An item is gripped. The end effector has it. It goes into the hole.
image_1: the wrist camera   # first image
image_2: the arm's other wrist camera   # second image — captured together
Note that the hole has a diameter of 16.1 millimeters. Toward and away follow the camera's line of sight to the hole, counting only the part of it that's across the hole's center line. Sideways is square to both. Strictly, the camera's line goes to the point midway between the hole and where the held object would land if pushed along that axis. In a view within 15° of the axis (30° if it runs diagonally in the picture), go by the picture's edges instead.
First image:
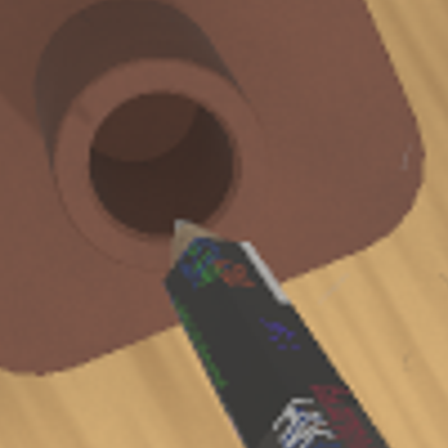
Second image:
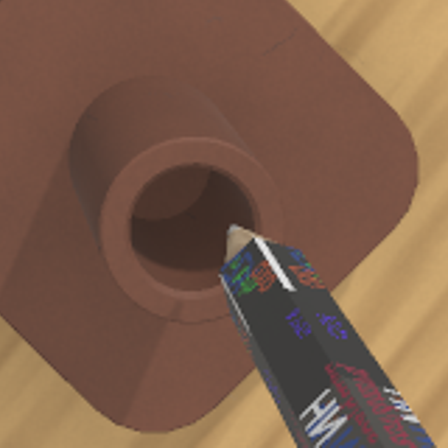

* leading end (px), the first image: [180, 224]
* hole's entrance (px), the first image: [161, 165]
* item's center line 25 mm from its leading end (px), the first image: [231, 310]
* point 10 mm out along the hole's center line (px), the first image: [174, 196]
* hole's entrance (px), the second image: [193, 231]
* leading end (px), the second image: [233, 229]
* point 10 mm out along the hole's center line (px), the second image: [210, 260]
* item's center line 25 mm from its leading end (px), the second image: [277, 303]
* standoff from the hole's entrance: 6.6 mm
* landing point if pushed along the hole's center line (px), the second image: [221, 211]
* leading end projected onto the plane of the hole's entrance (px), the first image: [171, 204]

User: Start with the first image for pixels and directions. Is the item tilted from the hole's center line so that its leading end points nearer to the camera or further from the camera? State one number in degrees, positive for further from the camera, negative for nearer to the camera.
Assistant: 0

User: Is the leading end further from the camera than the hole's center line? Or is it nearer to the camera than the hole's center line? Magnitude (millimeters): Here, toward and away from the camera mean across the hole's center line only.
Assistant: 4.3 mm further
